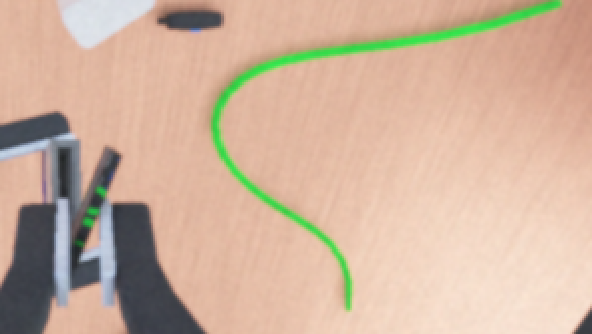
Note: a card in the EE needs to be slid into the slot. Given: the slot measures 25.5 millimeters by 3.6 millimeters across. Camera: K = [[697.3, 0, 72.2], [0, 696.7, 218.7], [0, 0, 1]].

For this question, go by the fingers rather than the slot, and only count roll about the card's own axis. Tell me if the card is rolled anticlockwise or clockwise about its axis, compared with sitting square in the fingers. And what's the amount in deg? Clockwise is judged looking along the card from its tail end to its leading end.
Clockwise, 23°

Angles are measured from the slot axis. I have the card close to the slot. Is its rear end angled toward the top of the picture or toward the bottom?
Bottom

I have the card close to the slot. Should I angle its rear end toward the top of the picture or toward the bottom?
Top

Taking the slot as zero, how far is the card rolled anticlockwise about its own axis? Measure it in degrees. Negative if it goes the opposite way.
-23

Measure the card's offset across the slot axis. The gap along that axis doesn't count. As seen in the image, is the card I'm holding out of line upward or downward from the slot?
downward

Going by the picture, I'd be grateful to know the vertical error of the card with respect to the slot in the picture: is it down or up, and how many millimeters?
Down, 2.6 mm

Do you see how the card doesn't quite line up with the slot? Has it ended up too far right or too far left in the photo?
It's ended up too far right.

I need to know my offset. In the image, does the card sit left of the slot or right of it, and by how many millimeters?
Right of it, 1.2 mm
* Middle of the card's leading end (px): (88, 198)
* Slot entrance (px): (66, 197)
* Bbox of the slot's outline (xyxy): [58, 146, 75, 248]
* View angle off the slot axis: 9°
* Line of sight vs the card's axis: 6°
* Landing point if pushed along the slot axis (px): (71, 207)
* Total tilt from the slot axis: 14°
